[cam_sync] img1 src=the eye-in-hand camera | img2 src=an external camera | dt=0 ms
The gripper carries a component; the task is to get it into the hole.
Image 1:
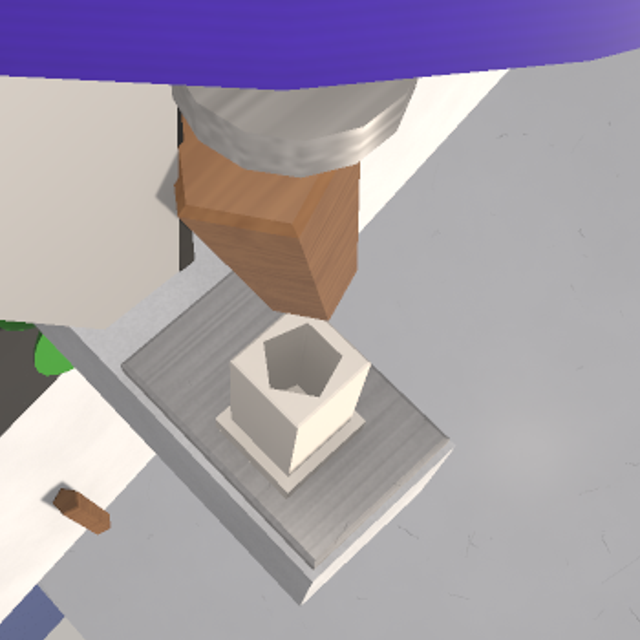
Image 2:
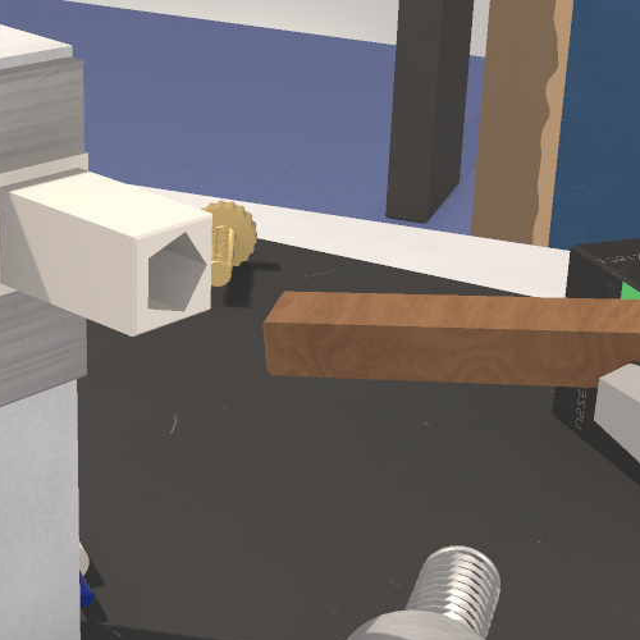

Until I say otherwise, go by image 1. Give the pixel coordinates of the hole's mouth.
x=300, y=361
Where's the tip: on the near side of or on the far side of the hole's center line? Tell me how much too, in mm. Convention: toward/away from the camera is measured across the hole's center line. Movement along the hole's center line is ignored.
3.0 mm to the far side
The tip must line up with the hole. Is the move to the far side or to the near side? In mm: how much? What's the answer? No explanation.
3.0 mm to the near side
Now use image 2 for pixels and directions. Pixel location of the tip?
x=278, y=337
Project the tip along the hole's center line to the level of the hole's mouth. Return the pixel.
x=165, y=294
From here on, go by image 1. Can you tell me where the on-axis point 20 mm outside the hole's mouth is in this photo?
x=310, y=304
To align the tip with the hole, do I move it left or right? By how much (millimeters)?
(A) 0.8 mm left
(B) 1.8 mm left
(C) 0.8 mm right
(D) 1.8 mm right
C
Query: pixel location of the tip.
x=308, y=277
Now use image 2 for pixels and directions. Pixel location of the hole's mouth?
x=175, y=275
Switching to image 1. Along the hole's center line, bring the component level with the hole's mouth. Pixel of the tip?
x=298, y=342
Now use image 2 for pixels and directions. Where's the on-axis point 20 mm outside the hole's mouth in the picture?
x=280, y=314
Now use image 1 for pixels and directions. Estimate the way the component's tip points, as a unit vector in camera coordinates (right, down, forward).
[0.12, -0.05, 0.99]
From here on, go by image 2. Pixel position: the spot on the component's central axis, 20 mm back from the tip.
x=417, y=342
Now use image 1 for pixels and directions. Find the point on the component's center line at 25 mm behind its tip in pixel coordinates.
x=297, y=249
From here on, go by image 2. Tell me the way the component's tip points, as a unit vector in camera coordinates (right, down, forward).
[-0.96, -0.04, 0.29]
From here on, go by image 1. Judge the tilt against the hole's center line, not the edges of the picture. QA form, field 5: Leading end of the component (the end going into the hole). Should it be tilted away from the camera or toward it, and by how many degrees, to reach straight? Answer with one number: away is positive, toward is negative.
-21°
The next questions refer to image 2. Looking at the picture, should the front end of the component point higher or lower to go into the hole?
higher
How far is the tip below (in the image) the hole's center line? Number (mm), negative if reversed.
3.0
